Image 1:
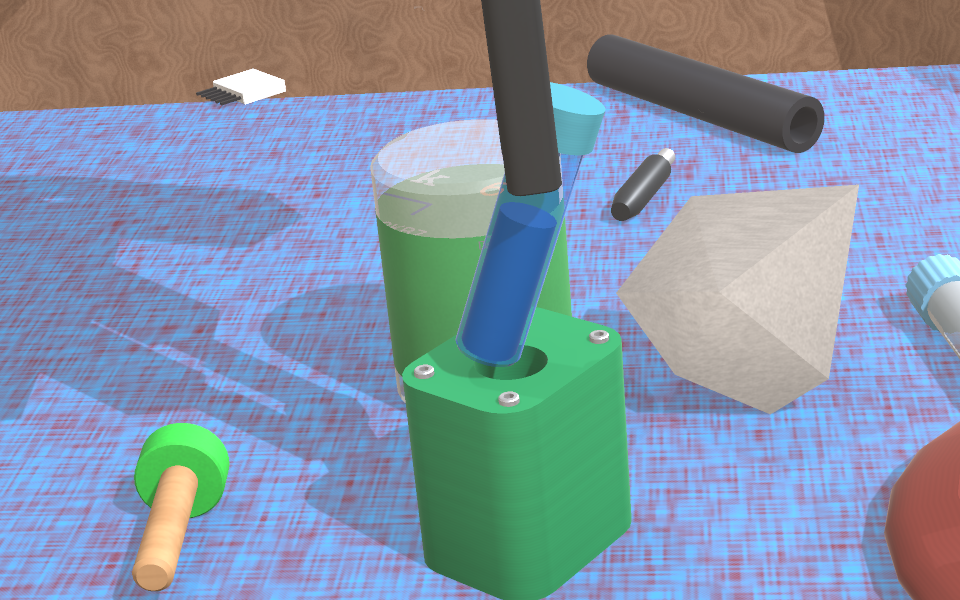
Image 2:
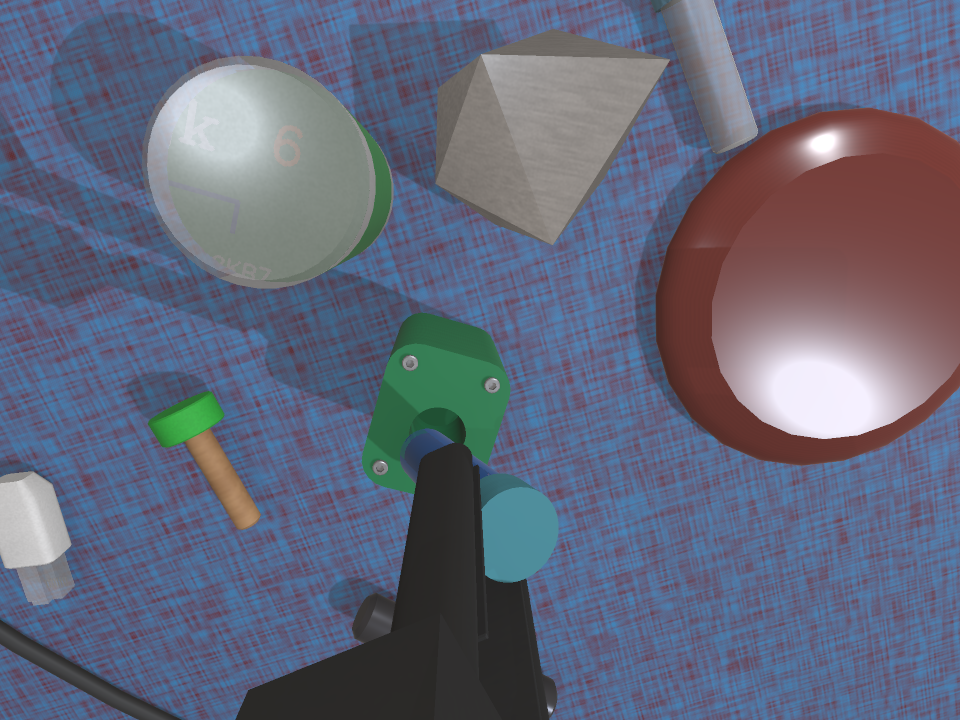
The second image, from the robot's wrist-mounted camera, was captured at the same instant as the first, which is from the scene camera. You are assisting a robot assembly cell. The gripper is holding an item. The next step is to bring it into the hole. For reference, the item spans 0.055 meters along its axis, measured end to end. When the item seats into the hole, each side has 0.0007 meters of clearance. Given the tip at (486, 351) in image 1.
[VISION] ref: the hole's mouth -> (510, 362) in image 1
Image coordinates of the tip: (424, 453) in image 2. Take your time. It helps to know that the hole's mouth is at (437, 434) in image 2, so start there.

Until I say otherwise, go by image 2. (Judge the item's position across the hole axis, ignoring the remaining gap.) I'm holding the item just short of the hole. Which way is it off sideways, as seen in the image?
Left.
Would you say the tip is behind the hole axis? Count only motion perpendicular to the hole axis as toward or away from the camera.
yes
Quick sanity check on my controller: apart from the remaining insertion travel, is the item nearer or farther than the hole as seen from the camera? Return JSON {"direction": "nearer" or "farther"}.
{"direction": "farther"}
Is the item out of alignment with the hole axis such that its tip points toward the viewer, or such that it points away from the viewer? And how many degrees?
10 deg away
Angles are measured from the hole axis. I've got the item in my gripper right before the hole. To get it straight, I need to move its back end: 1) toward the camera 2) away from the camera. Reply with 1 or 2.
2
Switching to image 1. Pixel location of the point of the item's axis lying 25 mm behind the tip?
(520, 240)
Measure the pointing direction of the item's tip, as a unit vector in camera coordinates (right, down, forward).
[-0.26, 0.88, 0.40]
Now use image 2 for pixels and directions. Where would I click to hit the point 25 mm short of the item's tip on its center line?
(456, 482)
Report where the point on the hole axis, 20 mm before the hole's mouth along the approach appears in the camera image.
(437, 468)
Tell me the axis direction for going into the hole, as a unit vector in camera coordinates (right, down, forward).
[-0.06, -0.25, 0.97]
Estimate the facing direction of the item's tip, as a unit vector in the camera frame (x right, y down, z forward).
[-0.36, -0.08, 0.93]
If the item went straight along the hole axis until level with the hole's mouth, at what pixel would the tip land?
(424, 447)
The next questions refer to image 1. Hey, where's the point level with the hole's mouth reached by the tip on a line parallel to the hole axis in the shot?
(488, 368)
